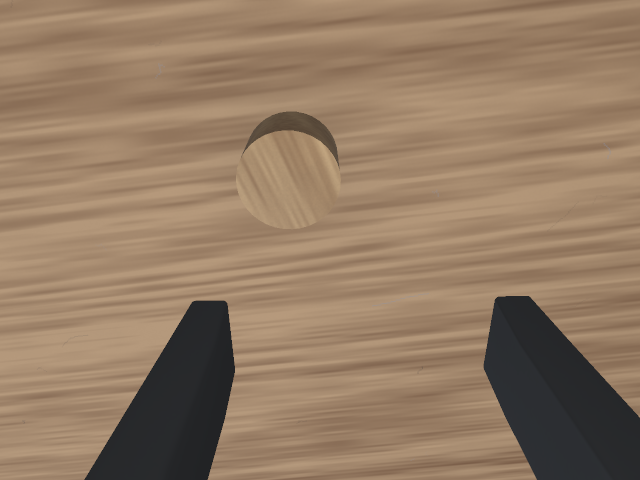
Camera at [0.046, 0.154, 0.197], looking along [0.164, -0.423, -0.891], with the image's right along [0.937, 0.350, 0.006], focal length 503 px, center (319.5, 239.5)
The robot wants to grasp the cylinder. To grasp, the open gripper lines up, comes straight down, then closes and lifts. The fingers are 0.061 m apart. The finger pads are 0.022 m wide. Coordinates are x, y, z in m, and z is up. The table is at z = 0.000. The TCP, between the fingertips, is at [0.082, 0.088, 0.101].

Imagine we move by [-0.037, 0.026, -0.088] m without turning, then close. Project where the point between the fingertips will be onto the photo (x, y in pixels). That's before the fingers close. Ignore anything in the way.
[274, 101]

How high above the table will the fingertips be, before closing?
0.013 m

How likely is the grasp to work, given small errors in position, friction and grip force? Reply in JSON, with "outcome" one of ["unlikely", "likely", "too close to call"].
{"outcome": "unlikely"}
